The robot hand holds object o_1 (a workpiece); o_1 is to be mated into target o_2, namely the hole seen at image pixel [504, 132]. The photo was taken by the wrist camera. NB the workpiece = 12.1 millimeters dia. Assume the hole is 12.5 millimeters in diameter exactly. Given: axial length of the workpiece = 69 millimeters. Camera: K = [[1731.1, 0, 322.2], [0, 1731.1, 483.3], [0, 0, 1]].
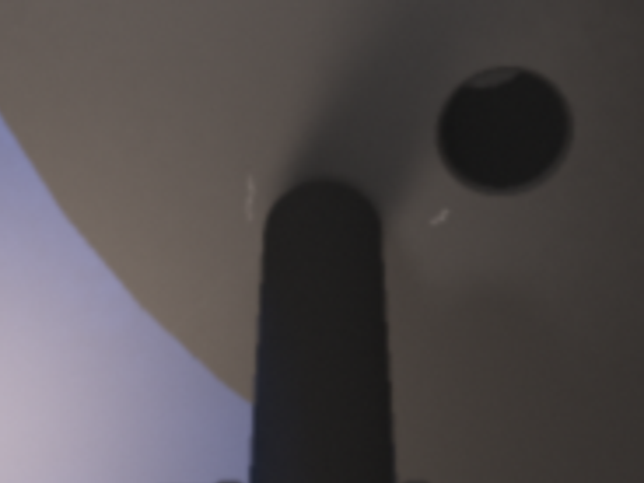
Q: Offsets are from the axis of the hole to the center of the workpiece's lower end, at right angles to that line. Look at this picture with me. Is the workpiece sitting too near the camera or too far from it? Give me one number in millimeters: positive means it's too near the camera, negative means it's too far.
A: -8 mm

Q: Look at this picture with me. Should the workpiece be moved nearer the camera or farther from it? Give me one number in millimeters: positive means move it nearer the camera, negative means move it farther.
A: +8 mm

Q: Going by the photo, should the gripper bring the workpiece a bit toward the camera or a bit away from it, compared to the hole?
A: A bit toward the camera, 8 mm.

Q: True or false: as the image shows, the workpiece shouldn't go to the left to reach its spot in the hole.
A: True

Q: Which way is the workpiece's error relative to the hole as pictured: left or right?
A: Left

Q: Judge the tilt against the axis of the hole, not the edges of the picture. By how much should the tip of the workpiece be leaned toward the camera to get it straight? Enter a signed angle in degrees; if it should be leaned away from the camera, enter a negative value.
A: -2°
